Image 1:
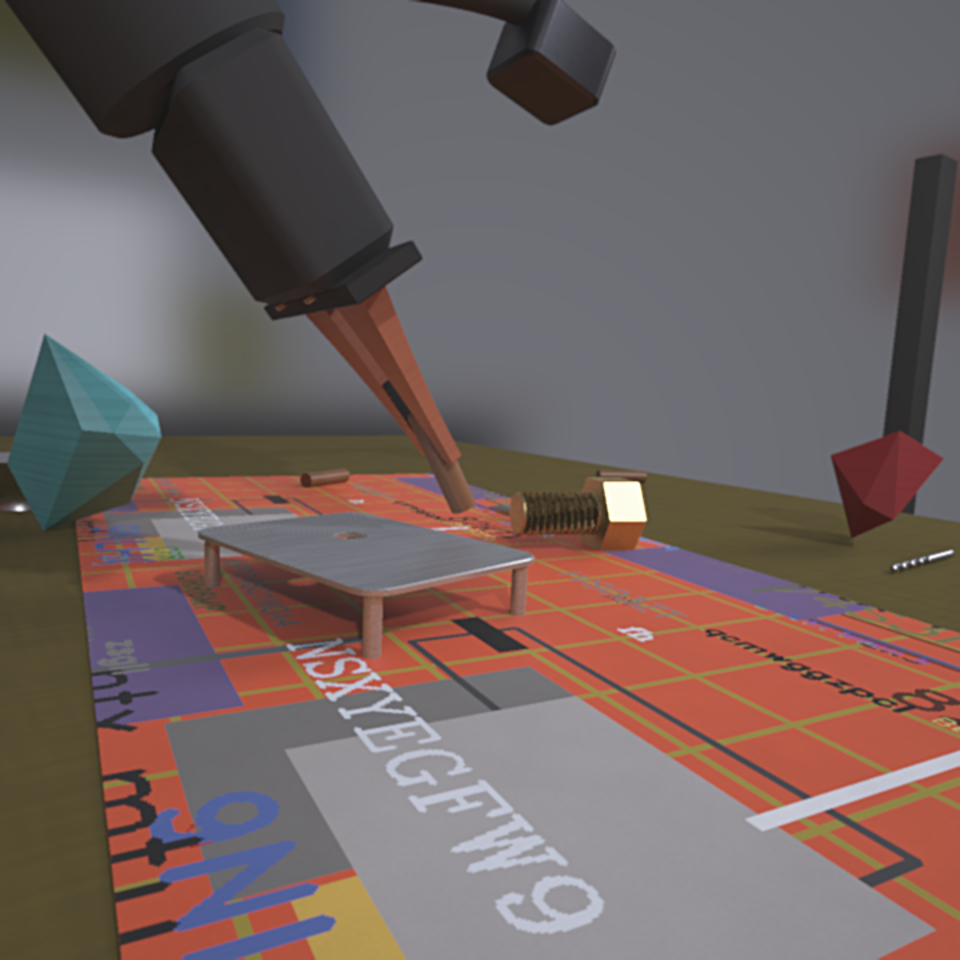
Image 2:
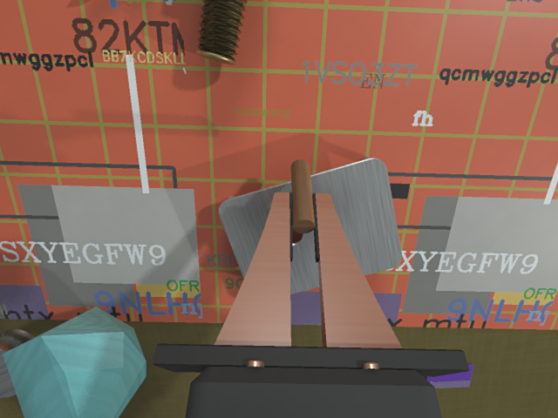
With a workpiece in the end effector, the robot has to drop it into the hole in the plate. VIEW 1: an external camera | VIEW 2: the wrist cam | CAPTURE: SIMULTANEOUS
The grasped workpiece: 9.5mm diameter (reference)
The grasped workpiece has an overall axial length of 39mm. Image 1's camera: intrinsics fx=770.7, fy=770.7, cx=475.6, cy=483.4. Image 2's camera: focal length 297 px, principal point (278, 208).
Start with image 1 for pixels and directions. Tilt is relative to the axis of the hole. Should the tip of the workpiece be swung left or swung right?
It should be swung left.
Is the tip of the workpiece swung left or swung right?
It's swung right.
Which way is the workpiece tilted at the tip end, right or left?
Right
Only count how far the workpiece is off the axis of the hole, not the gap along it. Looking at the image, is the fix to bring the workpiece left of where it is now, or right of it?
The fix is to bring it left.
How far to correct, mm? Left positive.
39.2 mm
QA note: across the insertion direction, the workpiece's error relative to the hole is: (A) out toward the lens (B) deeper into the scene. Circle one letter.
B
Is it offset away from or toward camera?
Away
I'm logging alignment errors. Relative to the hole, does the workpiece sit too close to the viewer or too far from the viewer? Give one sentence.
It sits too far from the viewer.
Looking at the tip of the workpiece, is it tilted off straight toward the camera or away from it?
Away
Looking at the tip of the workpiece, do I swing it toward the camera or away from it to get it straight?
Toward
